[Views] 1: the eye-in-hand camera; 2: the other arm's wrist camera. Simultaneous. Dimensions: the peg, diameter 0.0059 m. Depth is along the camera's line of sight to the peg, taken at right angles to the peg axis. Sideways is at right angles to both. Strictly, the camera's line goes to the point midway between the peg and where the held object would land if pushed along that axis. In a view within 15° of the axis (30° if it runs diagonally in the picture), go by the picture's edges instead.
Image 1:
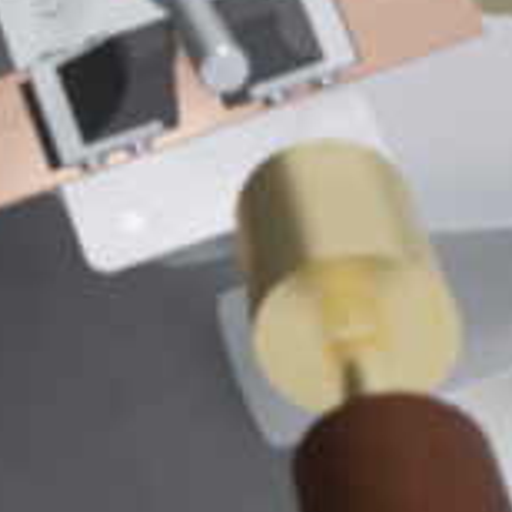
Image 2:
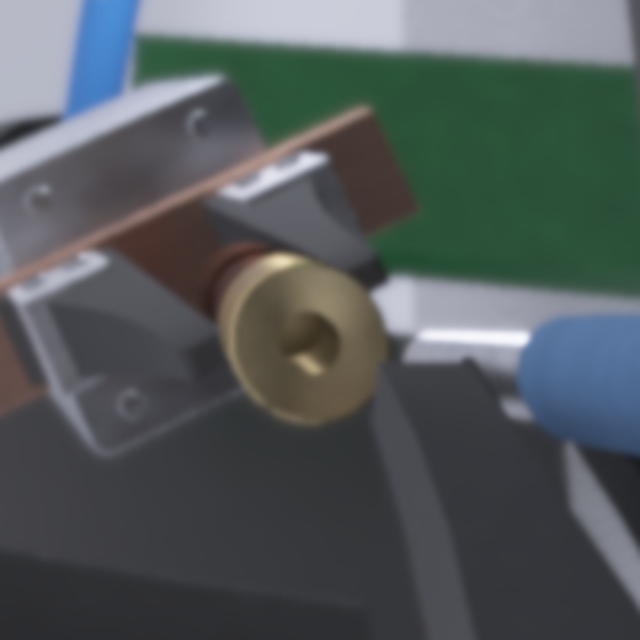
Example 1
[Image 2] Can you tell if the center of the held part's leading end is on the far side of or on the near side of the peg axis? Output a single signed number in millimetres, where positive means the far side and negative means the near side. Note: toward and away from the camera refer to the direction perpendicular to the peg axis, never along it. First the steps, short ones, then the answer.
Image 2: leading end at [309, 342], peg at [438, 368]
Image 1: leading end at [321, 212], peg at [223, 72]
Let g be the gap along the axis, d the offset away from image 2's camera, and s the offset downward in image 2
s ≈ -1.7 mm
In image 2 it looks 12.6 mm out along the axis: 0.32 g - 0.95 d - 0.02 s = 12.6
In image 1 it looks 16.0 mm out along the axis: 0.5 g - 0.08 d + 0.86 s = 16.0
Solving: g = 34.7 mm, d = -1.5 mm
So: -1.5

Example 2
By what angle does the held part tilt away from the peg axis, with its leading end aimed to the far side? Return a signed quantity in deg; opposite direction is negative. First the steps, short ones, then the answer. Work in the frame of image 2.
Leading end at [309, 342]
50 mm back along its center line: [268, 309]
If it were straight, that would be at [218, 339]
The difference has a component of 49.3 px to the far side
At about 7.27 px/mm, that's 49.3 / 7.27 = 6.8 mm
Its rear end leans asin(6.8 / 50) = 8° that way, so its leading end points to the near side
So: -8

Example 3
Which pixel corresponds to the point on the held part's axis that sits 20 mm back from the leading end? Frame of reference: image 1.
[354, 333]

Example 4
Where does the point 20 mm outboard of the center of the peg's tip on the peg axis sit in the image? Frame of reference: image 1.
[269, 157]

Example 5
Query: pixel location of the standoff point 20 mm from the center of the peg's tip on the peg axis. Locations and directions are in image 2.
[366, 363]

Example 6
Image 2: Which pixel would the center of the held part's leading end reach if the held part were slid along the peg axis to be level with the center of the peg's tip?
[417, 345]

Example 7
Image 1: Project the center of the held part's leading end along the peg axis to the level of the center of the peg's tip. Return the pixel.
[231, 55]
